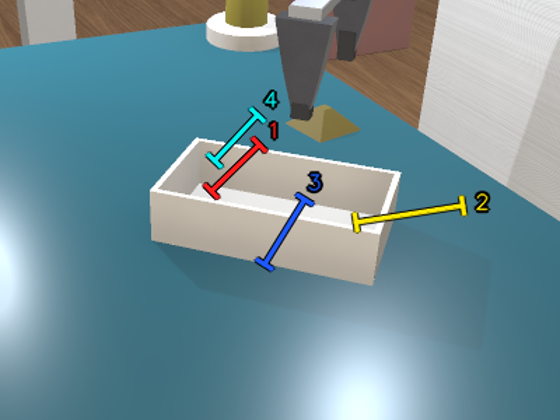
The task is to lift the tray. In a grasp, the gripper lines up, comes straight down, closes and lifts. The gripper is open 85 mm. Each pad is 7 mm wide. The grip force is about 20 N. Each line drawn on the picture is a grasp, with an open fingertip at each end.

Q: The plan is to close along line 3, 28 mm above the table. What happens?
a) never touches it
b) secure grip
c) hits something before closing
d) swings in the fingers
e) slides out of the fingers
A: b
